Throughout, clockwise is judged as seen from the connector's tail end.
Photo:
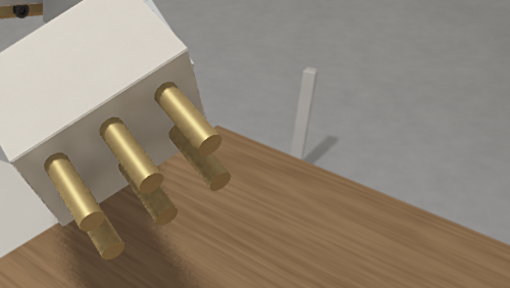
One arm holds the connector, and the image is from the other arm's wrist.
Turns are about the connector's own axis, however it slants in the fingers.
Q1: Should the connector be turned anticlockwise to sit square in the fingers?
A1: yes
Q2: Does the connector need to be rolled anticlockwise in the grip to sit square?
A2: yes
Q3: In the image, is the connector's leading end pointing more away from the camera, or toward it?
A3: toward
